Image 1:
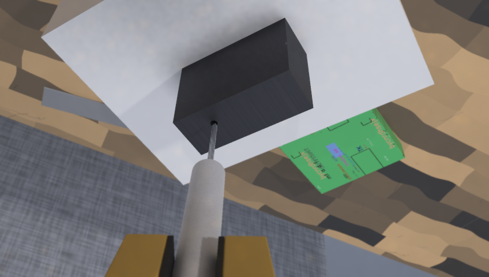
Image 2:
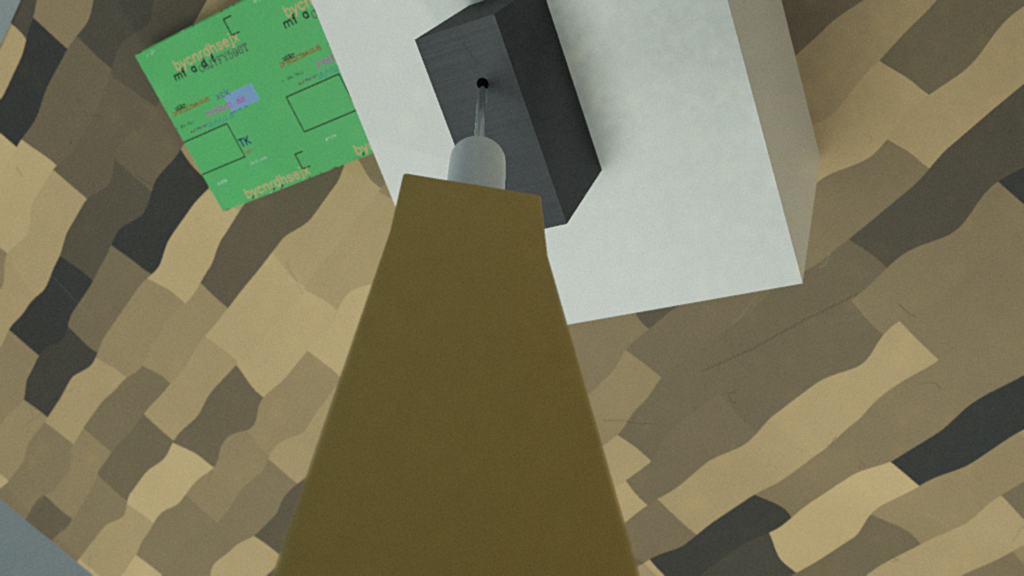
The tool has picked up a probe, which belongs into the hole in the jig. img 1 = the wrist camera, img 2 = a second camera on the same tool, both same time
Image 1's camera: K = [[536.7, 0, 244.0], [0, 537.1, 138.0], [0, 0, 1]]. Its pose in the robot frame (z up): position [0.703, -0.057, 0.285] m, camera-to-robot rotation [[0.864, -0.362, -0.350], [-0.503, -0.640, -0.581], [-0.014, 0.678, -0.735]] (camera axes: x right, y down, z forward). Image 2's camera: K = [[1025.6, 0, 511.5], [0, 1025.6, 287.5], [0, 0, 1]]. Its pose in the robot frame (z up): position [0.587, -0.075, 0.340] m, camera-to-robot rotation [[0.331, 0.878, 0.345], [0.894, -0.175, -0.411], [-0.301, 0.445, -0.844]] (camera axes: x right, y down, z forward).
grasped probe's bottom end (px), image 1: (215, 123)
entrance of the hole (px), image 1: (213, 123)
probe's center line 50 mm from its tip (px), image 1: (206, 190)
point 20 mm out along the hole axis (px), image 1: (210, 160)
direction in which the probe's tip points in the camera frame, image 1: [0.00, -0.42, 0.91]
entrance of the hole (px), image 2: (482, 83)
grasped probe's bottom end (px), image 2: (482, 86)
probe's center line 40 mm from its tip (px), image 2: (477, 161)
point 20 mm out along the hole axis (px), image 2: (450, 111)
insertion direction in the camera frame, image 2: [0.30, -0.44, 0.84]
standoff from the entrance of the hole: 0.2 mm
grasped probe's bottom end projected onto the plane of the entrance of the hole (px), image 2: (483, 86)
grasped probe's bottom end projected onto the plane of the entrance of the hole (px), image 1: (215, 123)
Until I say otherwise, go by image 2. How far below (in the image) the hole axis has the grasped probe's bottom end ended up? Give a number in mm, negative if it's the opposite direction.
0.5
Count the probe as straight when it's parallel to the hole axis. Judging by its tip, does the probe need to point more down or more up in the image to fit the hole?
down
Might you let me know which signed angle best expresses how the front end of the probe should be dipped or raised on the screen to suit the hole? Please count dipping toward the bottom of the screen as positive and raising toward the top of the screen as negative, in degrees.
+4°
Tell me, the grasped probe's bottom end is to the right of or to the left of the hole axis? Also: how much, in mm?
right, 0.1 mm
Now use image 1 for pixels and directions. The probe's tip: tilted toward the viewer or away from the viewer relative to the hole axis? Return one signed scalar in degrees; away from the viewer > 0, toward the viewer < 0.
18
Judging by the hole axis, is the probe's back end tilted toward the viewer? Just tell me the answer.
yes
